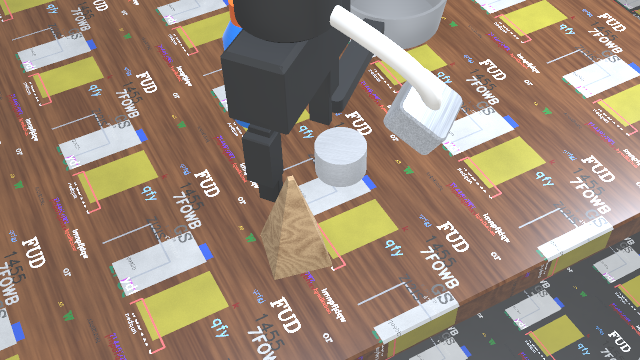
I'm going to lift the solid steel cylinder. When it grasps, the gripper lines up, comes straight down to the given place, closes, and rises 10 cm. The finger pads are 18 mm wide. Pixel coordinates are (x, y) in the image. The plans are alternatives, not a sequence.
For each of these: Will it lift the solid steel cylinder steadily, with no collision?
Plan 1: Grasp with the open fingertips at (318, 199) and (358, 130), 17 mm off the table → Yes
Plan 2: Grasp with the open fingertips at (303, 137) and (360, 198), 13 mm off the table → Yes
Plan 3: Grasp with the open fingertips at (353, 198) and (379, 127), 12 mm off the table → No
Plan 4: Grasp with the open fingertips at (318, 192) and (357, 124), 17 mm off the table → Yes
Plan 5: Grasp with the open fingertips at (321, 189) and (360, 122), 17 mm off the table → Yes
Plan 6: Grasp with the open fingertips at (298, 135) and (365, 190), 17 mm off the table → Yes
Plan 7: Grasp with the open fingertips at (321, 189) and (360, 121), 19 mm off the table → Yes
